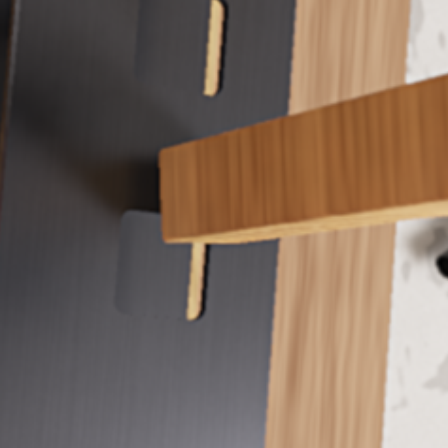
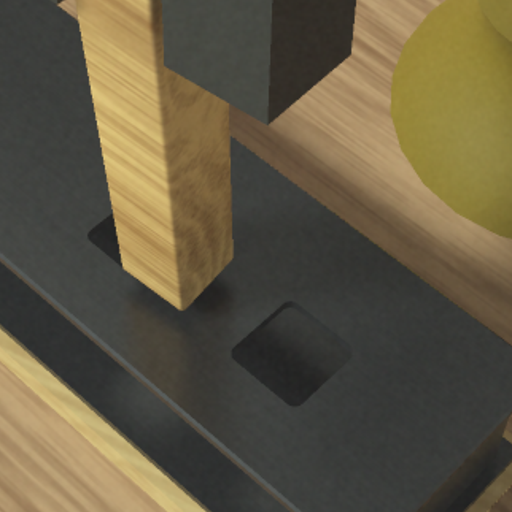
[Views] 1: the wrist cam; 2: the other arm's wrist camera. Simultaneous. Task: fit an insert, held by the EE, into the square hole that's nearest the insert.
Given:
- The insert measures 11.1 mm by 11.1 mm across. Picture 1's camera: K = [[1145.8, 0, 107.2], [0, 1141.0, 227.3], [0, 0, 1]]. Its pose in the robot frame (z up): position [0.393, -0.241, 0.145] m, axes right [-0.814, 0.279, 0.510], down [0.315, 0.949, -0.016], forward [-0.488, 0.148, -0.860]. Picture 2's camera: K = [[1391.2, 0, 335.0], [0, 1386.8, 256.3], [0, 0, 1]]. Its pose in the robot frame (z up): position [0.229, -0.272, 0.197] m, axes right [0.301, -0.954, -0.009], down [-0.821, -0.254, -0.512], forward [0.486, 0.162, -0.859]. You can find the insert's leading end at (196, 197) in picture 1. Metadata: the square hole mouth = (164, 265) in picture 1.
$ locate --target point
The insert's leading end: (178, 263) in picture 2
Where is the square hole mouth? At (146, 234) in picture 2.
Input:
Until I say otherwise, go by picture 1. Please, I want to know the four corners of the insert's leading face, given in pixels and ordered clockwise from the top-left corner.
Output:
(161, 154), (228, 159), (231, 239), (163, 237)
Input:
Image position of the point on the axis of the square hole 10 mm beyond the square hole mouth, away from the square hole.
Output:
(204, 266)
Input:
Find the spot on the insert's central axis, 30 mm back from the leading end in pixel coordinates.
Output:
(370, 163)
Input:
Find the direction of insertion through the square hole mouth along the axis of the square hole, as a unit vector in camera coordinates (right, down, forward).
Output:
[-0.42, 0.03, 0.91]
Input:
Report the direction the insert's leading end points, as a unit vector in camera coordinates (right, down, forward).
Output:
[-0.51, 0.09, 0.86]
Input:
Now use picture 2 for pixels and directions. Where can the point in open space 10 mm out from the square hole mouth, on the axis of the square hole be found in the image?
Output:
(143, 192)
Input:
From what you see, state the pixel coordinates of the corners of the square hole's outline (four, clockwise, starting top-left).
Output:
(83, 235), (148, 185), (209, 234), (145, 286)
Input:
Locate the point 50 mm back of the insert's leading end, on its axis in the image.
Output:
(155, 44)
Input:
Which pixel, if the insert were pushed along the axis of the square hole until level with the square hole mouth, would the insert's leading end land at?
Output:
(179, 277)
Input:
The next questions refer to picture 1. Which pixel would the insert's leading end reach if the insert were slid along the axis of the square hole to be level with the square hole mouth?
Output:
(183, 198)
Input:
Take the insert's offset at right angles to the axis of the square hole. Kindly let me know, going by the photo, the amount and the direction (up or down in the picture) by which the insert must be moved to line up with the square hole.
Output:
Down, 8 mm
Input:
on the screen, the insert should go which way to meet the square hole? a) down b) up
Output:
a
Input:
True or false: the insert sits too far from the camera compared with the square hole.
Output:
True
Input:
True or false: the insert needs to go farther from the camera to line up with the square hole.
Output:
False
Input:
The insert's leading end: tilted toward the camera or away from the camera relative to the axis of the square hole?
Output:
Toward
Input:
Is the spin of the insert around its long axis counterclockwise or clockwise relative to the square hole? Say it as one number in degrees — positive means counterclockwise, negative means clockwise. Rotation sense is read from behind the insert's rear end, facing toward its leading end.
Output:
+5
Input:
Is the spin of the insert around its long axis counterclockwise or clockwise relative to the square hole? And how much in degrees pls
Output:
Counterclockwise, 5°
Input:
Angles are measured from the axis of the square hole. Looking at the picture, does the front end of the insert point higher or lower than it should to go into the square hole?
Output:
lower
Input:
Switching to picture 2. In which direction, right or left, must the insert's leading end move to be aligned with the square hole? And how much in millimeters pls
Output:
Left, 4 mm
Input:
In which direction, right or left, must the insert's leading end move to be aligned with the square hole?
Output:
Left
